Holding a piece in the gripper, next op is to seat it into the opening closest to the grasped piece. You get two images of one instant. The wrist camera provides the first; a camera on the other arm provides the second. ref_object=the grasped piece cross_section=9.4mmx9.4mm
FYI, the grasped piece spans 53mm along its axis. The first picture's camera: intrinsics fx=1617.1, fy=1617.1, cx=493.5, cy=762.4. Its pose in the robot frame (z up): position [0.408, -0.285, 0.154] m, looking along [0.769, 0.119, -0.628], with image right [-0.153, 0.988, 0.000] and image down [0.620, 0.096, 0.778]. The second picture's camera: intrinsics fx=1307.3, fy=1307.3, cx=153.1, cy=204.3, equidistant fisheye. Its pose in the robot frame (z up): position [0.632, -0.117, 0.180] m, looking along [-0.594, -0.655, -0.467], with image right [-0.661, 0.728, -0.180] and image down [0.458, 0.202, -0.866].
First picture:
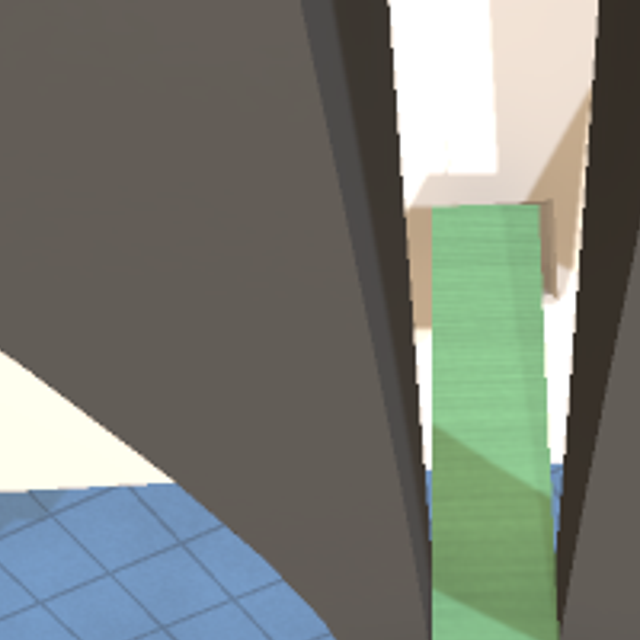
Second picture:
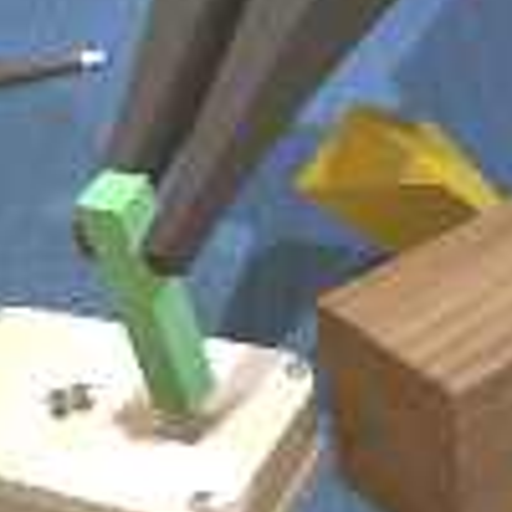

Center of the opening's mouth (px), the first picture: (497, 256)
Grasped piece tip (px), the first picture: (485, 245)
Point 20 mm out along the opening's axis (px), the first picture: (497, 391)
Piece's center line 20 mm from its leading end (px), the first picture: (489, 418)
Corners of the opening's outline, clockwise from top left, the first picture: (440, 212), (548, 205), (552, 298), (449, 304)
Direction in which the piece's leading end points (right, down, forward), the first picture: [-0.02, -0.88, 0.47]
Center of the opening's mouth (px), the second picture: (184, 424)
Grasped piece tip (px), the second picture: (186, 396)
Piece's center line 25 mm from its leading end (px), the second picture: (153, 307)
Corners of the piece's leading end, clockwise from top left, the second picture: (178, 374), (217, 385), (194, 419), (154, 408)
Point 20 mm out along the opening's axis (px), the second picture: (166, 343)
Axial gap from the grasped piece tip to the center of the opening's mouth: 4.0 mm
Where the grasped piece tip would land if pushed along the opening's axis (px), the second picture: (189, 412)
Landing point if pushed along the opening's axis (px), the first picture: (485, 220)

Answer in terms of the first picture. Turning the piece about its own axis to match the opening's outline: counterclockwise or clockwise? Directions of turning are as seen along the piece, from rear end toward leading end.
Counterclockwise

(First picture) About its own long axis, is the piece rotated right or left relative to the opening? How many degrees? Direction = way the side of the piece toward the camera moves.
4 deg right

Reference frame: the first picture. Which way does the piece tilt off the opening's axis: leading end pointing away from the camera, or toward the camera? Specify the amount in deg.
11 deg toward

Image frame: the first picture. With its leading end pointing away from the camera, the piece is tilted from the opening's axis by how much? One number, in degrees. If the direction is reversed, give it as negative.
-11

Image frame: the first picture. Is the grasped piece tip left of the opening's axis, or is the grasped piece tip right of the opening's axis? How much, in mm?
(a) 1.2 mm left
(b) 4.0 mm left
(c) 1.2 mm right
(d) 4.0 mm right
a

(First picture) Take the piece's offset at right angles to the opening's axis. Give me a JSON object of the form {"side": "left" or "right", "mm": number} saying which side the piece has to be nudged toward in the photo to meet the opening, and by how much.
{"side": "right", "mm": 1.2}

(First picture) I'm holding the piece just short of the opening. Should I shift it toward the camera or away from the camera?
I should shift it away from the camera.

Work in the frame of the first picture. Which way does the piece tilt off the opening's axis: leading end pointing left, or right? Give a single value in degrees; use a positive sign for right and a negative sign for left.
-1

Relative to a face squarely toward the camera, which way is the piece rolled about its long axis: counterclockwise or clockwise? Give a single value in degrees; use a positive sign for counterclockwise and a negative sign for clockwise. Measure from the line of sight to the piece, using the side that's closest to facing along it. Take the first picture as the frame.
-1

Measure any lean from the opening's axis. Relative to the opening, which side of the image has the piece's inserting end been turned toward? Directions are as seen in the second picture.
Right

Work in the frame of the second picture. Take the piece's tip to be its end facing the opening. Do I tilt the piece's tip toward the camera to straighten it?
Yes.

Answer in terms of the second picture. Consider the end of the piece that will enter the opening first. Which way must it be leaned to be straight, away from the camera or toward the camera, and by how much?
Toward the camera, 9°
